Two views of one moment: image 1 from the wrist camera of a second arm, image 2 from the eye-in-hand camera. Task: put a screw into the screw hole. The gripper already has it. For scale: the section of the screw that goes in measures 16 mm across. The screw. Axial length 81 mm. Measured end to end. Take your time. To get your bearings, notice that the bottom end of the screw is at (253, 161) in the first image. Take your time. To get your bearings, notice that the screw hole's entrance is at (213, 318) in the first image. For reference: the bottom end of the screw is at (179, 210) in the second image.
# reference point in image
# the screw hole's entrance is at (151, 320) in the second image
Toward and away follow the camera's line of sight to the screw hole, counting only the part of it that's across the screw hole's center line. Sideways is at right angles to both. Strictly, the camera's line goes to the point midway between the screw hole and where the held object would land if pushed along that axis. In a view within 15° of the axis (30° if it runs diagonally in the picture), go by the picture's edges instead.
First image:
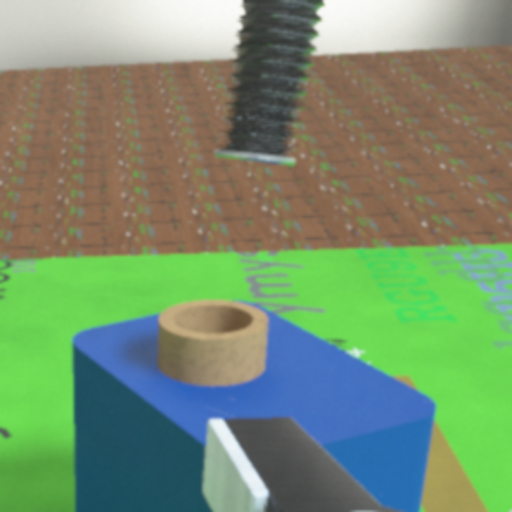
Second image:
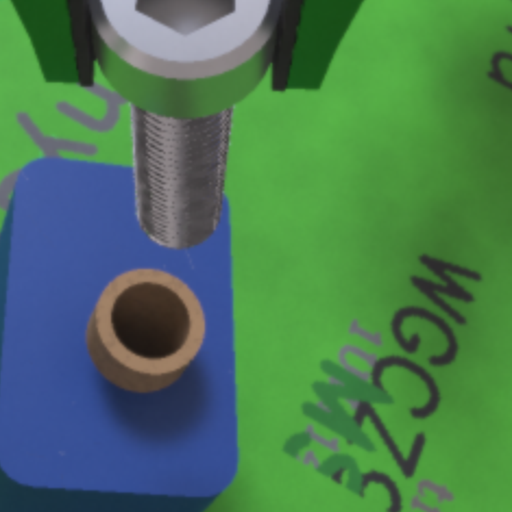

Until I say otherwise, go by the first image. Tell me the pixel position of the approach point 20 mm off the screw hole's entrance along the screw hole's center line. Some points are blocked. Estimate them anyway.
(217, 225)
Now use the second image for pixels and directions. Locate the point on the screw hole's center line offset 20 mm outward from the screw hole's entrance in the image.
(175, 278)
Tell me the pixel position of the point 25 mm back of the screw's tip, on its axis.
(180, 158)
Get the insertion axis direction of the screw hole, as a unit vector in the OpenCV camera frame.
[-0.26, 0.57, 0.78]
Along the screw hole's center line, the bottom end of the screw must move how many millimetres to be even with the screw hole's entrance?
34.0 mm
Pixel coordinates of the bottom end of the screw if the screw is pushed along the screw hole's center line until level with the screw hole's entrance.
(137, 286)
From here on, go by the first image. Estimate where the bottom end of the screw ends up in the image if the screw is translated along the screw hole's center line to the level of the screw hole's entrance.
(243, 327)
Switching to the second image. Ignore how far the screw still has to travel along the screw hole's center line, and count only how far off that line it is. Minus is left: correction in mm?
5.8 mm
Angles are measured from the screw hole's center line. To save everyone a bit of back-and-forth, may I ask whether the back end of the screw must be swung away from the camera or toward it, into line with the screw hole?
Away
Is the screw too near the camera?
No
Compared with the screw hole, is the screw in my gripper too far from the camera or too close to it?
It's too far from the camera.
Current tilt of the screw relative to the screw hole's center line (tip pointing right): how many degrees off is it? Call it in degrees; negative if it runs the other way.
+9
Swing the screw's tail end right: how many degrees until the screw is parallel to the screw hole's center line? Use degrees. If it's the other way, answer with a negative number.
+9
